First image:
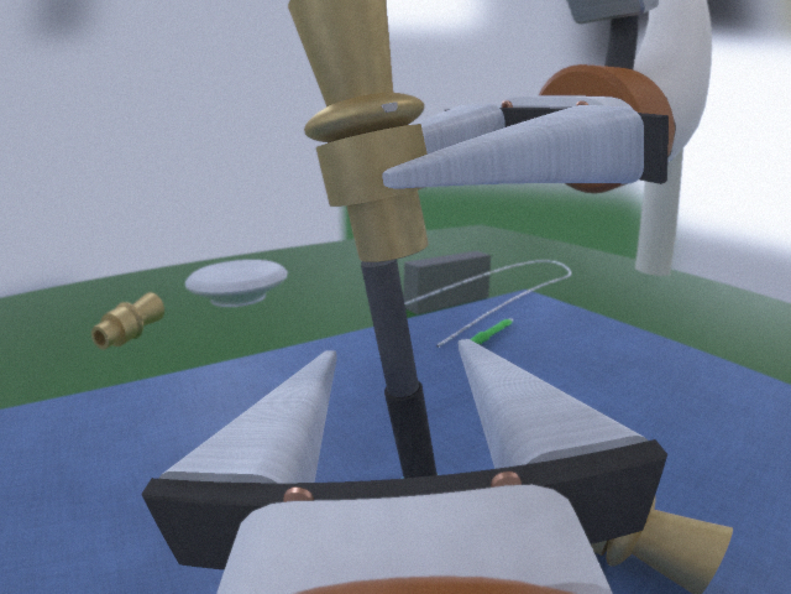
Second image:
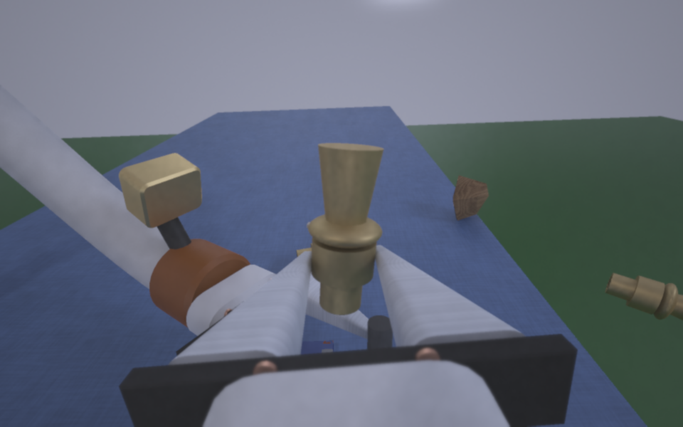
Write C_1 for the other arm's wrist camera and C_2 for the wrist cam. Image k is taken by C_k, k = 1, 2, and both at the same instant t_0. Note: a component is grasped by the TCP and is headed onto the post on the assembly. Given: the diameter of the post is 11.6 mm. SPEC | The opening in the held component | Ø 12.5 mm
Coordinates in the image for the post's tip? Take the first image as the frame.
[378, 260]

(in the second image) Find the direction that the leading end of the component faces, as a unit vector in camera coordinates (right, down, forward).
[-0.06, 0.95, 0.30]

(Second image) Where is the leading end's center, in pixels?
[340, 302]

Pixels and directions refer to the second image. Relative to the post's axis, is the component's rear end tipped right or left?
Right

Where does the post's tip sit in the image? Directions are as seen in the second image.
[380, 322]

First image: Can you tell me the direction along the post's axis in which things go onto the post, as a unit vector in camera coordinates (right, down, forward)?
[0.17, 0.91, 0.38]

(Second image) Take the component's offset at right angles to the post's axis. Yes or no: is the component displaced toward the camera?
No

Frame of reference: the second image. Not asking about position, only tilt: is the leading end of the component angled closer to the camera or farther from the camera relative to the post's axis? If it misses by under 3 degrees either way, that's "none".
none

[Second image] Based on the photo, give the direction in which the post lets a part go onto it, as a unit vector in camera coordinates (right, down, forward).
[0.01, 0.95, 0.30]

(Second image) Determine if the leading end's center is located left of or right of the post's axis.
Left

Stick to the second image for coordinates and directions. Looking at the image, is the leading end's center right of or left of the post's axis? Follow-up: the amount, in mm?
Left, 18.5 mm

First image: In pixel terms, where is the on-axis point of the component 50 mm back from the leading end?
[353, 68]

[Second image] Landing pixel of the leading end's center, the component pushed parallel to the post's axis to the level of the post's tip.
[340, 316]

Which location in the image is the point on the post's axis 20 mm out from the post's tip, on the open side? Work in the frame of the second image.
[381, 283]

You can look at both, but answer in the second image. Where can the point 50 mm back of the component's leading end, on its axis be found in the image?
[347, 198]

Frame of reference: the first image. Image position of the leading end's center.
[393, 251]

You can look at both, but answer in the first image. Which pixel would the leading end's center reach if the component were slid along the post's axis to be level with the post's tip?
[398, 277]

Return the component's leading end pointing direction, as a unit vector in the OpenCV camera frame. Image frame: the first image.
[0.21, 0.92, 0.32]

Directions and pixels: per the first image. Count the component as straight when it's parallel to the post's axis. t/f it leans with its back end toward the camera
false

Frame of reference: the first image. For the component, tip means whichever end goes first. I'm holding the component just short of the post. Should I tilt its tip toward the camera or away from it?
Away from the camera.

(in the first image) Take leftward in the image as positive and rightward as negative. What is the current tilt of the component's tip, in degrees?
-2°

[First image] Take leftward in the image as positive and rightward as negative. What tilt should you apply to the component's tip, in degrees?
2°
